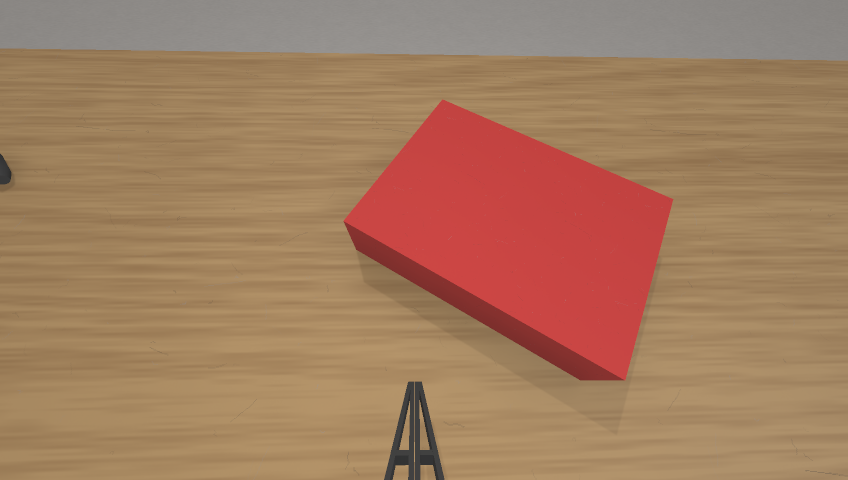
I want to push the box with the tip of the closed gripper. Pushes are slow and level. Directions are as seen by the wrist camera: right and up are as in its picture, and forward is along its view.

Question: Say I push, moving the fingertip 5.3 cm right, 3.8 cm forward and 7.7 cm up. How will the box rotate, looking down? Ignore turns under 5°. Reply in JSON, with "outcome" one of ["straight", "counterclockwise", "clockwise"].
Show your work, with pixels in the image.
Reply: The push goes from [414, 385] to [519, 201].
In the image, it goes mostly up.
The center of mass is at [504, 226]. Projected to the push's height, it's at [508, 219].
The push's line passes through the center of mass.
Pushing up, through the center of mass, slides it with almost no turn.
Answer: {"outcome": "straight"}
